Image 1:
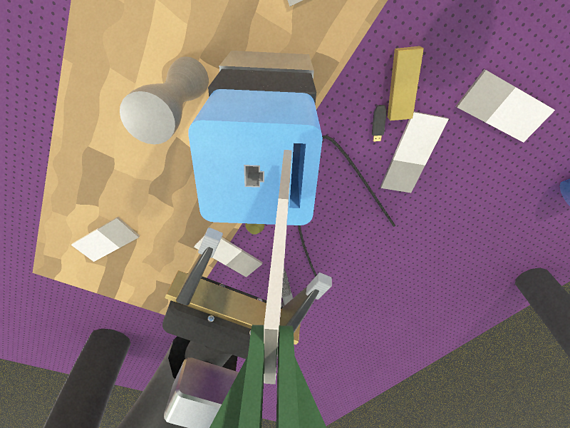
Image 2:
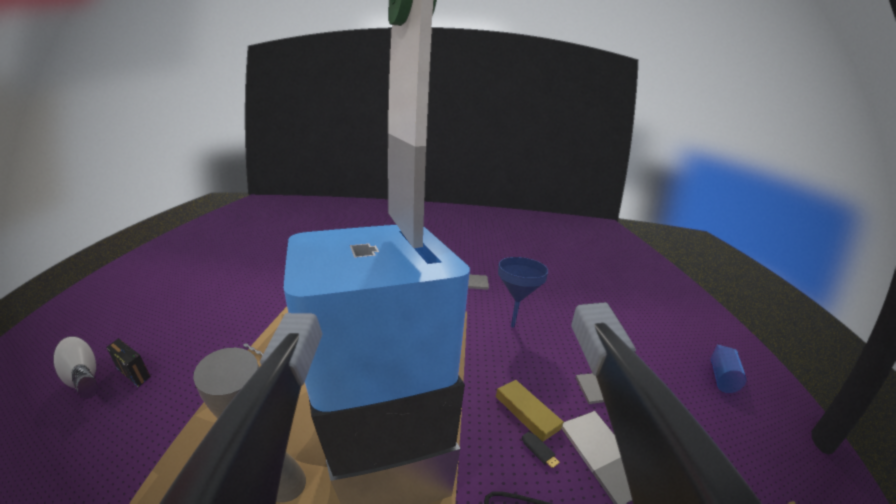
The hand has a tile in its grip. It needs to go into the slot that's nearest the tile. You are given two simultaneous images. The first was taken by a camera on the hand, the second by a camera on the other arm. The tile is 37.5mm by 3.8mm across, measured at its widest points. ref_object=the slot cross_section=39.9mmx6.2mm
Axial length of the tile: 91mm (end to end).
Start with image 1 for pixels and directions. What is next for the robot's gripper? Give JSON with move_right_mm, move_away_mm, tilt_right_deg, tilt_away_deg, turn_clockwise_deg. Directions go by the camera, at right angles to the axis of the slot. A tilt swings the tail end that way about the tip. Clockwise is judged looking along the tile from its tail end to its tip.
{"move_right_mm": 5.8, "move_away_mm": 2.2, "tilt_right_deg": 3, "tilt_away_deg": -5, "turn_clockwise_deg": 0}
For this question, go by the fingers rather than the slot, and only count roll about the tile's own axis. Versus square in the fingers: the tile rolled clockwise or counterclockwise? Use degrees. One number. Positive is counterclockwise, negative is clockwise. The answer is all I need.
+0.1
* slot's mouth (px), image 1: (297, 178)
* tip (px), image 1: (286, 181)
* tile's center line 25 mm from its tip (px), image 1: (283, 213)
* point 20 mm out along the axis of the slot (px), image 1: (298, 199)
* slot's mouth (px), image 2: (417, 244)
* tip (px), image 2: (403, 228)
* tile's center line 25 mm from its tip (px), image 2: (404, 169)
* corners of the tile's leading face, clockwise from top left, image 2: (388, 213), (396, 212), (422, 247), (413, 248)
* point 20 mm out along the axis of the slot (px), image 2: (419, 199)
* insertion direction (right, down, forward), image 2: [-0.06, 0.93, 0.37]
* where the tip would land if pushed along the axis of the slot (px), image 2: (403, 244)
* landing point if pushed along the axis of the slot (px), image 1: (286, 174)
